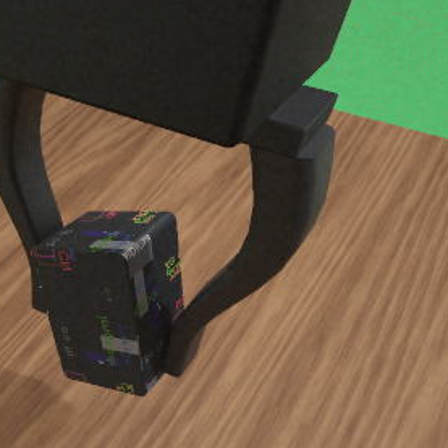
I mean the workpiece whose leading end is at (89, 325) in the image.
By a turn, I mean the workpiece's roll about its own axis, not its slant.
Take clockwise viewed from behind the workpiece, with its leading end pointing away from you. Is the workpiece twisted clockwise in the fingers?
yes
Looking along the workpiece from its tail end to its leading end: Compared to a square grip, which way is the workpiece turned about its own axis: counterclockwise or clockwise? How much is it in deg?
clockwise, 20 degrees
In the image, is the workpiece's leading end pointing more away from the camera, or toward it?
toward
